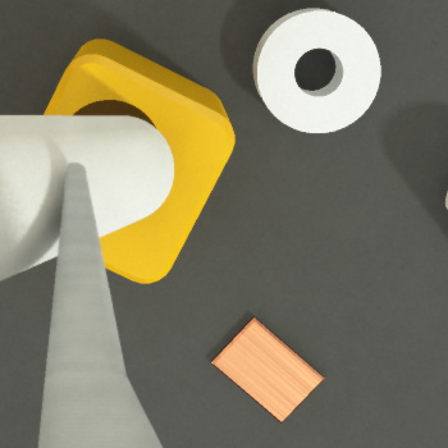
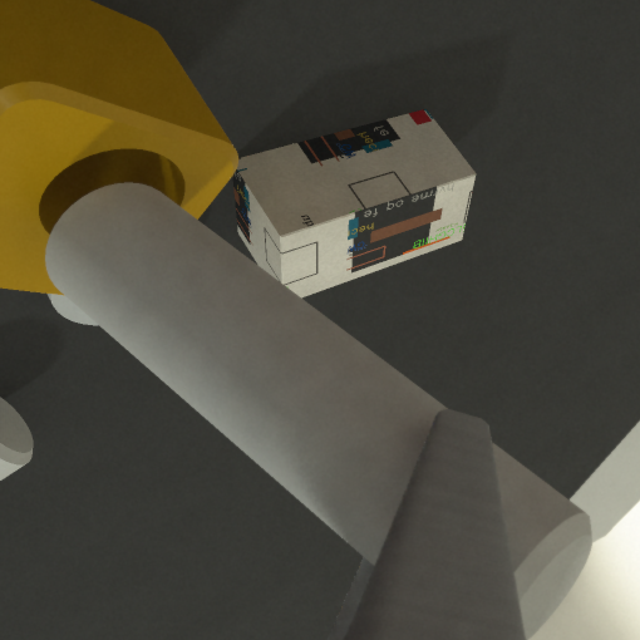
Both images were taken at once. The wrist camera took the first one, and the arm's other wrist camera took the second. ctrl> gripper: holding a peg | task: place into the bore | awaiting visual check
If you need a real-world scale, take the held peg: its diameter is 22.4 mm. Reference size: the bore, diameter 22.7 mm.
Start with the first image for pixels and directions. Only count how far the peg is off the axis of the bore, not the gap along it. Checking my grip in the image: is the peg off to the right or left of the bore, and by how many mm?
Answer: Right, 3.5 mm

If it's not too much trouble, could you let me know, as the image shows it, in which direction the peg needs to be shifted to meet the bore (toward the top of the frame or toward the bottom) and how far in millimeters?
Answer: Toward the top of the frame, 2.6 mm

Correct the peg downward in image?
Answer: No

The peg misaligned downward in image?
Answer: Yes

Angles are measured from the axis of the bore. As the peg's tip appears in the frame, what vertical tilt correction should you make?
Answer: Tip tilted up

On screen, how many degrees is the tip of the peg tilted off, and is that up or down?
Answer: 10.7°, down

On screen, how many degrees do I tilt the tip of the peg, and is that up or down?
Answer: 10.7°, up

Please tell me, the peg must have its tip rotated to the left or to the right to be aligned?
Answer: To the left.

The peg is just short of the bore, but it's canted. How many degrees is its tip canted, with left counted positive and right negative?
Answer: -13.9°

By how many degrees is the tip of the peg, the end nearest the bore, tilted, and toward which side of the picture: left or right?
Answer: 13.9° to the right
